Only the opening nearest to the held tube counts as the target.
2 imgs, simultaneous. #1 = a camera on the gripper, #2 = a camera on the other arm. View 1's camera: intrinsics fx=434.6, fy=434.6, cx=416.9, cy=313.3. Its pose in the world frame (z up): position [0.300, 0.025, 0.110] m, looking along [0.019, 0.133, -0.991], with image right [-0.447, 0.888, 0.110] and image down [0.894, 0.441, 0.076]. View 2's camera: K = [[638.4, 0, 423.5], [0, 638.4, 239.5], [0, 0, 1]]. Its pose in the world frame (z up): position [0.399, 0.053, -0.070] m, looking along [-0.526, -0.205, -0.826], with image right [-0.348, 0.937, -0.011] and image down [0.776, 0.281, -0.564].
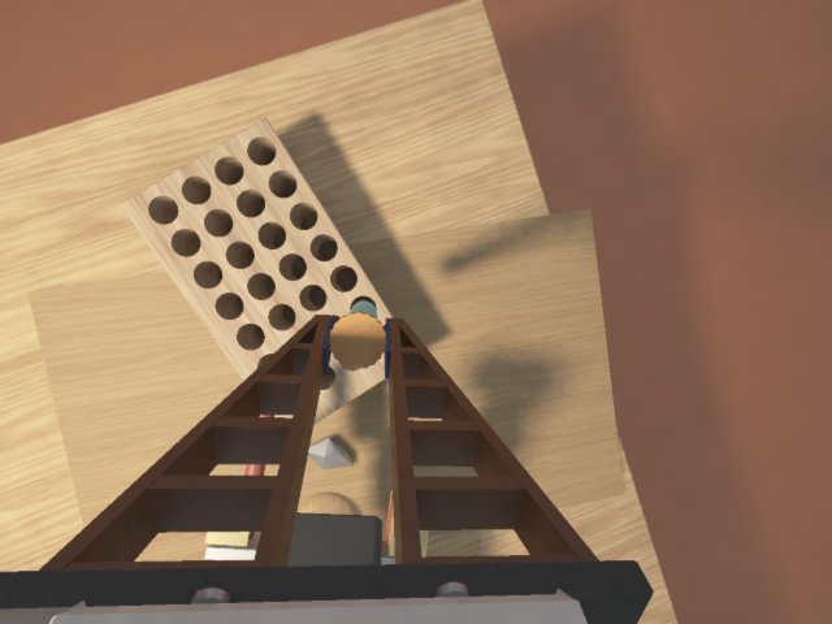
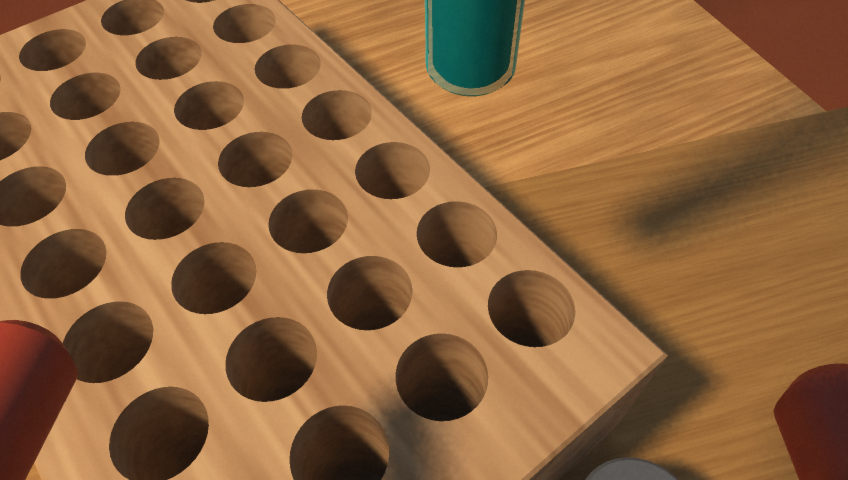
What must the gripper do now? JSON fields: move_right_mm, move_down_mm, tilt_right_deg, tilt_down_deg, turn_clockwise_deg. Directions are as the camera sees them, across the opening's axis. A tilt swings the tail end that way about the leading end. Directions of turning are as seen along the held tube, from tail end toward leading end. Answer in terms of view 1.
{"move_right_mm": -0.9, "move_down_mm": 0.4, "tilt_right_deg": 0, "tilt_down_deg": 0, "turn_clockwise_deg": 0}
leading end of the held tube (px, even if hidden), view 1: (363, 313)
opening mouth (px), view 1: (363, 309)
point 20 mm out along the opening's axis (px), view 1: (363, 311)
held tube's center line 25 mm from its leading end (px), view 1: (363, 317)
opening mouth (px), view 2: (456, 233)
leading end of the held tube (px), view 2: (470, 68)
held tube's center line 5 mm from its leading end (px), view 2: (471, 43)
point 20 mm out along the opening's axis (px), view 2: (459, 176)
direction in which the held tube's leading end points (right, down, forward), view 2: [0.02, 0.56, 0.83]
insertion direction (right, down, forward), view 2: [0.01, 0.56, 0.83]
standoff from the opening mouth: 47 mm
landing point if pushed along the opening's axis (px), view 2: (460, 231)
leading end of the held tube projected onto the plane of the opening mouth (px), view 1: (364, 308)
